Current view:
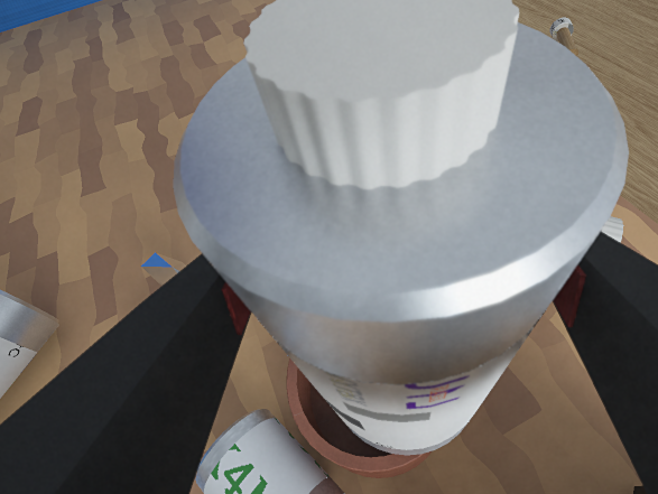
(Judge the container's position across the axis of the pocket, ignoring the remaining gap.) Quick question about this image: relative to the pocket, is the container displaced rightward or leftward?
It's displaced rightward.

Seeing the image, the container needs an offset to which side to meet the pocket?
The left

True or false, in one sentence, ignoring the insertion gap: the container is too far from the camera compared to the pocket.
False, it is not too far from the camera.
